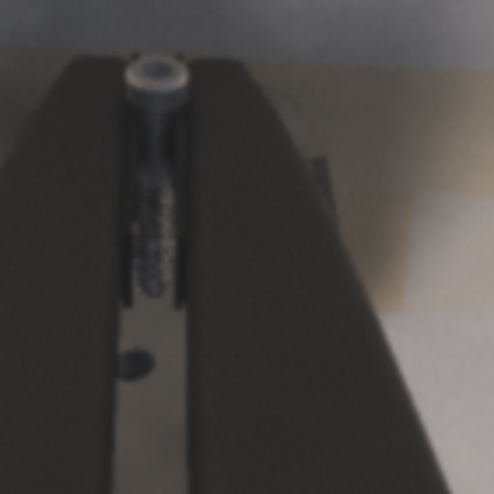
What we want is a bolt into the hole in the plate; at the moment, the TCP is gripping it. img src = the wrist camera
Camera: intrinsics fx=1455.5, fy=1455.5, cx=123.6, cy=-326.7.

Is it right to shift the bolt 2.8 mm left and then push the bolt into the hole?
No. Swing the bolt's tail end 9° left and 5° farther from the camera, pivoting on its tip. Then make that move, and push it straight in.
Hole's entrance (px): (133, 365)
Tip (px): (153, 285)
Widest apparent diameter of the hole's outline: 45 px
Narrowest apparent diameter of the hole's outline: 31 px
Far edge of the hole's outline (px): (130, 349)
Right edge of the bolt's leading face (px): (171, 283)
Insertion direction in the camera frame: [0.16, 0.95, 0.25]
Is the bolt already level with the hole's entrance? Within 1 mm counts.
No
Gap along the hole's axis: 7.0 mm
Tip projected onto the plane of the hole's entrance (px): (166, 358)
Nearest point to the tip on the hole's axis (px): (119, 292)
